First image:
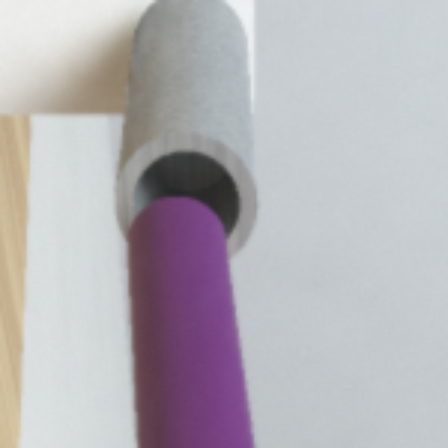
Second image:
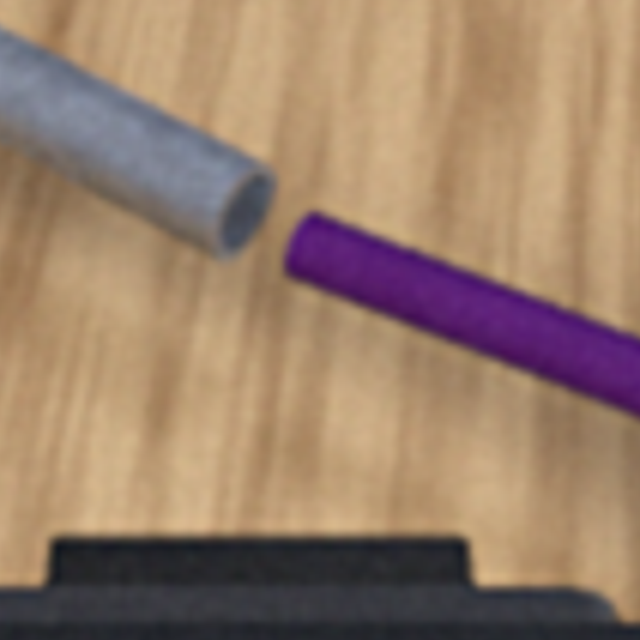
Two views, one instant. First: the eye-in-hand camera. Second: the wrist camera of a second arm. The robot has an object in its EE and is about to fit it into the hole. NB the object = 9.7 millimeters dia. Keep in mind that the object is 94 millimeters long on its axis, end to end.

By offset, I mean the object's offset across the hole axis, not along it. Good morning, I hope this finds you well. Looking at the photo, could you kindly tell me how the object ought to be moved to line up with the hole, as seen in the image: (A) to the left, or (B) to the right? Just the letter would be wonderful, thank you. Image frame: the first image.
B
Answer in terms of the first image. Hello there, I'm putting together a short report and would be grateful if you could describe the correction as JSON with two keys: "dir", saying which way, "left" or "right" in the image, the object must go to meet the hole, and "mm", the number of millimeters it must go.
{"dir": "right", "mm": 1}
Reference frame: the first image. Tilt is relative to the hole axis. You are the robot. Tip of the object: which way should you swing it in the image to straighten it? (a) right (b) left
a
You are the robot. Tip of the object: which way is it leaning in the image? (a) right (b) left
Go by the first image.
b
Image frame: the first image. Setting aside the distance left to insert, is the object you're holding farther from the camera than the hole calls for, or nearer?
Farther
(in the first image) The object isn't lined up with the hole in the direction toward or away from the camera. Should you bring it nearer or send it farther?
Nearer
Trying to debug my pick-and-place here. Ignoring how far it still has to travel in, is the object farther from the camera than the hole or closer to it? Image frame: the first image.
Farther
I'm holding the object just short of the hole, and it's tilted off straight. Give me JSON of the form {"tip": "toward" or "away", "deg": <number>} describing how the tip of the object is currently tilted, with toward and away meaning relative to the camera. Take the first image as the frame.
{"tip": "toward", "deg": 5}
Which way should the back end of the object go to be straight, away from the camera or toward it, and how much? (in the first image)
Toward the camera, 5 degrees.
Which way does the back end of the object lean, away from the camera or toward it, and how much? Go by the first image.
Away from the camera, 5 degrees.
